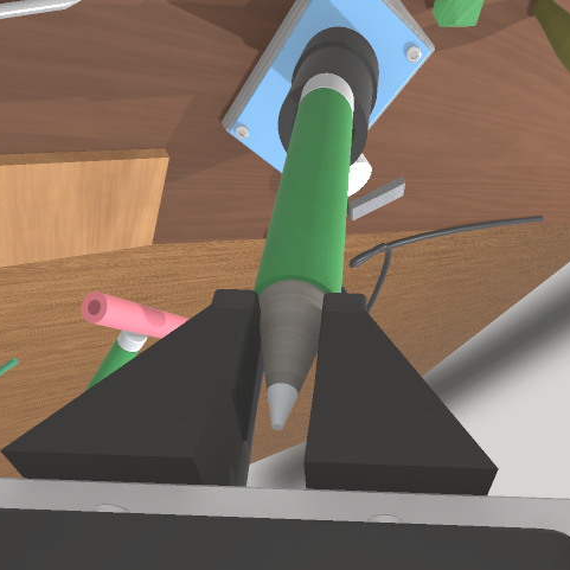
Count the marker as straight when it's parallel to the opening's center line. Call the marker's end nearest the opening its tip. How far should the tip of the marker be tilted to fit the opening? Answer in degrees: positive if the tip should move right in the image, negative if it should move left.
+3°
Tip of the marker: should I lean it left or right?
Right.
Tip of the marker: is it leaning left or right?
Left.
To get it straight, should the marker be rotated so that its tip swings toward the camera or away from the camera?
Away from the camera
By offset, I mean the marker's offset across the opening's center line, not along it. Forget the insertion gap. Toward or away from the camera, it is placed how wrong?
Too much toward the camera
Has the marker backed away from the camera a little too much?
No
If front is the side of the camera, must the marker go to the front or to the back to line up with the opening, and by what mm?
To the back, 11 mm.
